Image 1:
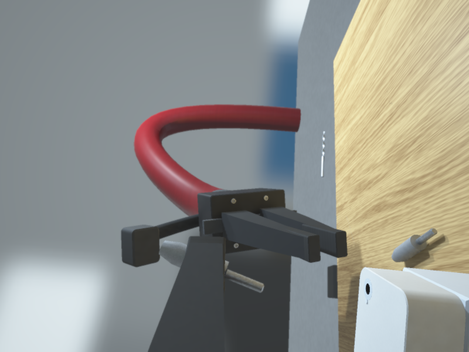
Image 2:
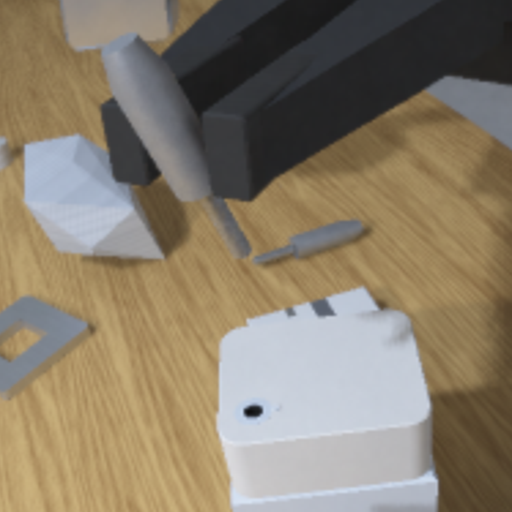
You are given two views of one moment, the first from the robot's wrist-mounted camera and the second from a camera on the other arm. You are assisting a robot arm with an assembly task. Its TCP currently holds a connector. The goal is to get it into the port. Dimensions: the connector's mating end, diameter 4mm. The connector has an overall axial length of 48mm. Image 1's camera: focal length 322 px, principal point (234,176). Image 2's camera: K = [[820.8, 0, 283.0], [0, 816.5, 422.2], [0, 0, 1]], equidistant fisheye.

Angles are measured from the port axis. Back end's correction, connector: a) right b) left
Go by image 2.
a

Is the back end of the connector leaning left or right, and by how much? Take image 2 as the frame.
Left, 16°

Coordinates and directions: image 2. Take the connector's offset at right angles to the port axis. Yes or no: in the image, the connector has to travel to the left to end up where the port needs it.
Yes

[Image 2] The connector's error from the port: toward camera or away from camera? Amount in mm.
Toward camera, 3.2 mm.

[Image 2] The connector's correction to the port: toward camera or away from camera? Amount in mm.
Away from camera, 3.2 mm.

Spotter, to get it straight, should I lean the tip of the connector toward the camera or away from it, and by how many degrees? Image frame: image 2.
Toward the camera, 3°

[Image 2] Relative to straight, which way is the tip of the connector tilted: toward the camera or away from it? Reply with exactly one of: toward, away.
away

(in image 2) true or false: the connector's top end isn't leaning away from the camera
true
